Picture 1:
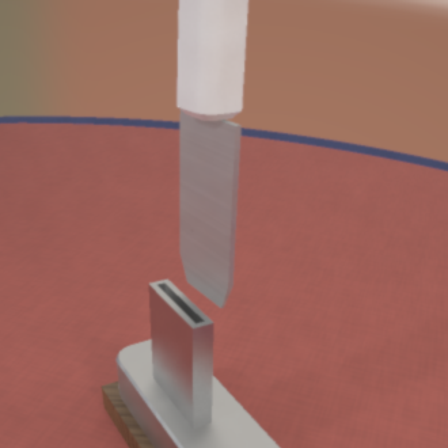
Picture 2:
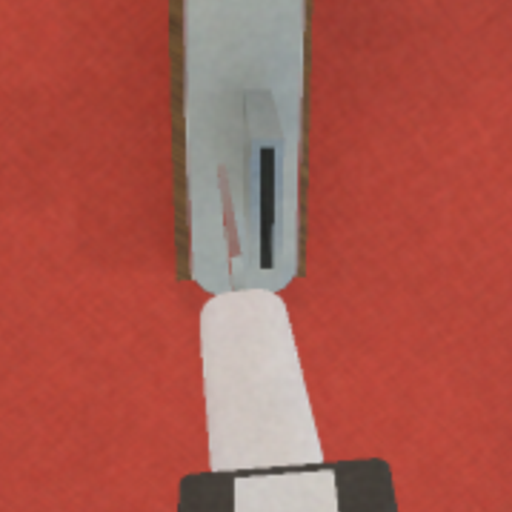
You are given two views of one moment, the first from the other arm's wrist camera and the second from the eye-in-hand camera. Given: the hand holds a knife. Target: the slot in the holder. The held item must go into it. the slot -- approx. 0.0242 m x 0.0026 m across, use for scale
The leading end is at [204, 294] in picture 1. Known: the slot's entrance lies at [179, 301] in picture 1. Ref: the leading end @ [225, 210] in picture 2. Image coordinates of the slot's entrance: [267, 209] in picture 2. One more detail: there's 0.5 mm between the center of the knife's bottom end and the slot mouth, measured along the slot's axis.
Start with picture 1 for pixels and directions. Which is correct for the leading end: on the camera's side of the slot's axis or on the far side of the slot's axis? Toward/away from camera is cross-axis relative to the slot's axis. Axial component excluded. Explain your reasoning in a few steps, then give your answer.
Picture 1: leading end at [204, 294], slot at [179, 301]
Picture 2: leading end at [225, 210], slot at [267, 209]
Let g be the gap along the axis, d the offset away from picture 1's camera, and s the offset to the right in picture 1
s ≈ 6.9 mm
In picture 1 it looks 2.0 mm out along the axis: 0.87 g + 0.49 d - 0.01 s = 2.0
In picture 2 it looks -7.5 mm across the axis (right is positive): -0.6 d - 0.8 s = -7.5
Solving: g = 0.5 mm, d = 3.3 mm
Answer: far side

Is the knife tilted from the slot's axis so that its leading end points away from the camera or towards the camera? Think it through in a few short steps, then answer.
If it were straight, the knife would be seen about 62° from end-on
It's seen about 59° from end-on
Its rear end leans 62 - 59 = 3° towards the camera, so its leading end points away from the camera
Answer: away

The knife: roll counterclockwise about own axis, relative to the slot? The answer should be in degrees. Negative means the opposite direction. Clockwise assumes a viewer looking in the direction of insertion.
+5

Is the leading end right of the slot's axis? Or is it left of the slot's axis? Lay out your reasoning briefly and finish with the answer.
Leading end at [204, 294], slot at [179, 301]
Gap along the axis ≈ 0.5 mm
Pushed straight in, it lands at [204, 295]
Its miss has a component of 25.5 px right
Scale that way ≈ 3.71 px/mm
Offset = 25.5 / 3.71 = 6.9 mm
Answer: right
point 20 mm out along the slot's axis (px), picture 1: [178, 232]
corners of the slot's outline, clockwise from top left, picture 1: [156, 284], [164, 282], [204, 321], [195, 323]
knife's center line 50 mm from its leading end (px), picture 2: [245, 333]
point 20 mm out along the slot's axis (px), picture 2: [275, 254]
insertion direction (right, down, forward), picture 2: [-0.09, -0.52, 0.85]
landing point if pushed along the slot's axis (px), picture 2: [225, 209]
